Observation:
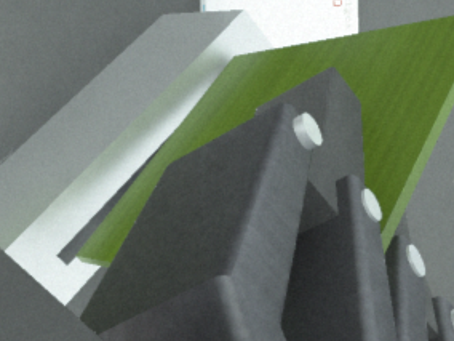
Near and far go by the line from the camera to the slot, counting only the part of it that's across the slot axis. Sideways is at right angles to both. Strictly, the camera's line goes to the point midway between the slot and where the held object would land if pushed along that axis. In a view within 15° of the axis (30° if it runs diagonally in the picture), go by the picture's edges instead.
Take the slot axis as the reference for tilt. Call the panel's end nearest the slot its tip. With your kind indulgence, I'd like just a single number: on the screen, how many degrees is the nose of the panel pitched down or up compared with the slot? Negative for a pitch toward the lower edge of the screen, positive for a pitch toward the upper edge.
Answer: -10°
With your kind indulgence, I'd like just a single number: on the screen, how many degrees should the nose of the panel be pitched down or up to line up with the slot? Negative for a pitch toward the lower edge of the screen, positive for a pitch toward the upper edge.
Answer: +10°
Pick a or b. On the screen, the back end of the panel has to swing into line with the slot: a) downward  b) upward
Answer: a
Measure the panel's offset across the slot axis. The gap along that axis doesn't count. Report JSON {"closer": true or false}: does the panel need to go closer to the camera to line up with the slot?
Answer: {"closer": false}
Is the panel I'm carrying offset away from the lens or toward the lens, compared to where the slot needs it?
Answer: It's offset toward the lens.
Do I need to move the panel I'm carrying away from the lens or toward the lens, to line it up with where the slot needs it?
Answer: I need to move it away from the lens.
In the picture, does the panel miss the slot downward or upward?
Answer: It misses upward in the picture.
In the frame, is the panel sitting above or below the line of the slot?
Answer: Above
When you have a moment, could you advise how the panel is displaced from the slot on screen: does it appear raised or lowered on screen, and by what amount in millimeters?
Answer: Raised, 2.1 mm
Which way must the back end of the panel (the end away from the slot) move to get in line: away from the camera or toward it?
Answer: Toward it
